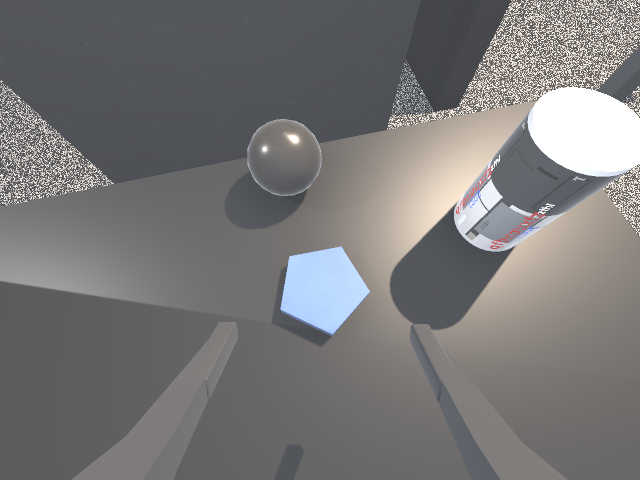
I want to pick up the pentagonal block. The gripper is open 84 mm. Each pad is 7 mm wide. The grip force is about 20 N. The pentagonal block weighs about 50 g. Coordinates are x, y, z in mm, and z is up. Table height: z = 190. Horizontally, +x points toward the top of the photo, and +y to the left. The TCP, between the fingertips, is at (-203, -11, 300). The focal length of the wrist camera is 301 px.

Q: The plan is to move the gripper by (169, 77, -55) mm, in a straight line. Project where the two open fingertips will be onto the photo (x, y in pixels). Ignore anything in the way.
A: (188, 141) and (283, 141)

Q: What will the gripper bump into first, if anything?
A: The ball

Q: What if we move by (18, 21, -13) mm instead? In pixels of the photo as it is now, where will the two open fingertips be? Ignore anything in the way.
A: (210, 300) and (362, 302)

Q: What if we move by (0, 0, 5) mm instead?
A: (235, 329) and (412, 331)
